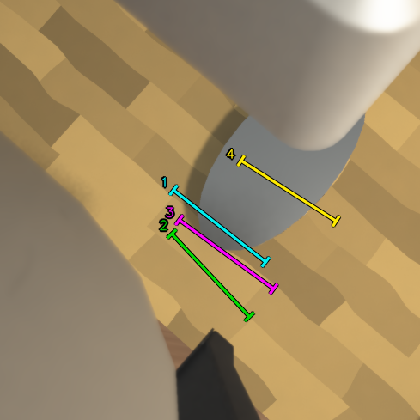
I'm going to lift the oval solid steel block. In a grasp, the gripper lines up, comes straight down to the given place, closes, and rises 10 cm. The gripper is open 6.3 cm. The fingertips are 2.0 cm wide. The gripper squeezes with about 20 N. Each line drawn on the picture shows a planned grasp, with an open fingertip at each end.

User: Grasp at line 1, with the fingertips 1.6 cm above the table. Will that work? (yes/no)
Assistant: no
